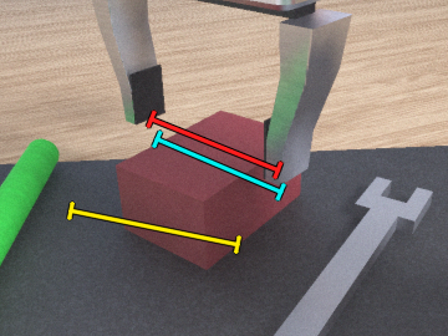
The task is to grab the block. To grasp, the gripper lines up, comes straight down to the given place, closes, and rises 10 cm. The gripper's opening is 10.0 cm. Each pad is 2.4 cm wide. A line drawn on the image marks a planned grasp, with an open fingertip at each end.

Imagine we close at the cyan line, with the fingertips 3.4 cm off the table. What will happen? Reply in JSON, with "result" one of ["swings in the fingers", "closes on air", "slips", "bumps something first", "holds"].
{"result": "holds"}
